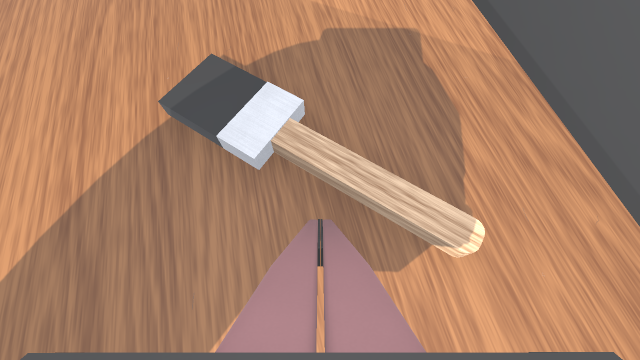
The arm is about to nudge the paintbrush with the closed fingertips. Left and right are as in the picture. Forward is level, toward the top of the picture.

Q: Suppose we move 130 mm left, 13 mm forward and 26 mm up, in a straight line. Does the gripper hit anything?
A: No

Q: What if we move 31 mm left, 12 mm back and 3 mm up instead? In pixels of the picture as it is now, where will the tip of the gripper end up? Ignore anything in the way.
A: [253, 249]

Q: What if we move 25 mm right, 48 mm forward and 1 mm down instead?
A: [364, 144]

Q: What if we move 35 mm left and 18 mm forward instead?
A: [253, 193]

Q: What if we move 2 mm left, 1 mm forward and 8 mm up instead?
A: [316, 219]

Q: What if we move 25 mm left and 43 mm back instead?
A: [261, 323]
